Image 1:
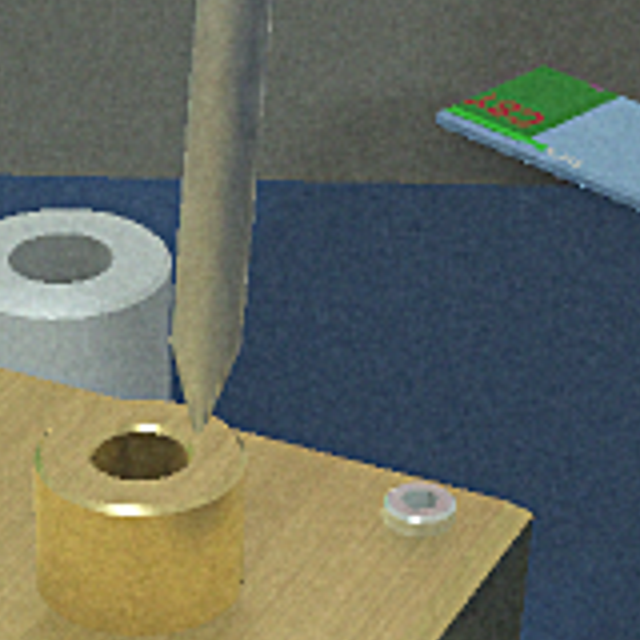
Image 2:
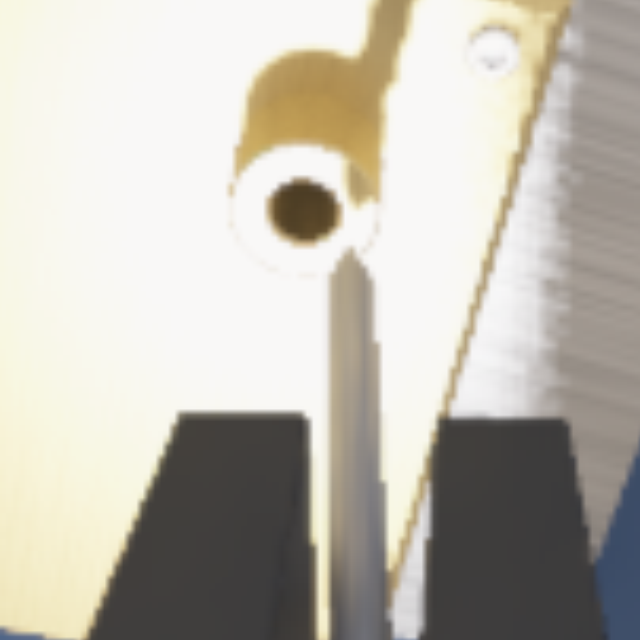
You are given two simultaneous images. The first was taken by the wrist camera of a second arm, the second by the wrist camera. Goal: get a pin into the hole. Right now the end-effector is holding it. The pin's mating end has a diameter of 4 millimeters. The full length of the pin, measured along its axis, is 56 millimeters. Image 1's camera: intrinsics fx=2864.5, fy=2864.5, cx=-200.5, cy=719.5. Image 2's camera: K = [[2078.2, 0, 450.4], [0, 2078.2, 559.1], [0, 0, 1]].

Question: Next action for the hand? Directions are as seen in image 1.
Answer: Tilt the pin's tail end 3° to the left, pivoting on its tip. Move the pin 3 mm to the left and 2 mm away from the viewer. Then guide it straight in.
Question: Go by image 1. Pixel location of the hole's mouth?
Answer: (140, 451)
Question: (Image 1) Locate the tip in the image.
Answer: (198, 430)
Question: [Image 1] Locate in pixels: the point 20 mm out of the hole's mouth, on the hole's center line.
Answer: (142, 146)
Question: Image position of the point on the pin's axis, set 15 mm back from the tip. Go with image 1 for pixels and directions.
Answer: (217, 201)
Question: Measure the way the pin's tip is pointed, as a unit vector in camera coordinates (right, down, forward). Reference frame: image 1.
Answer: [0.01, 0.78, 0.63]
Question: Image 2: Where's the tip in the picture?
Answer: (349, 248)
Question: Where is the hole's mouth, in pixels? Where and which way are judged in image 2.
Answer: (303, 212)
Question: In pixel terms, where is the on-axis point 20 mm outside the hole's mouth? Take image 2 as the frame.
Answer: (287, 342)
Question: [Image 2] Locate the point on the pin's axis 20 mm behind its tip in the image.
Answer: (353, 384)
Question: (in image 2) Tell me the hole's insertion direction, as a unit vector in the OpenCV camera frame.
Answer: [0.00, -0.61, 0.79]
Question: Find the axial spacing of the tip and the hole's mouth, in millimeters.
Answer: 3
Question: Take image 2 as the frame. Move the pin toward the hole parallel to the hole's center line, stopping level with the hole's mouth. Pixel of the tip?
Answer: (351, 230)
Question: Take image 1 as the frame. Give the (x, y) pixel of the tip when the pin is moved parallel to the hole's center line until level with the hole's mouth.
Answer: (197, 473)
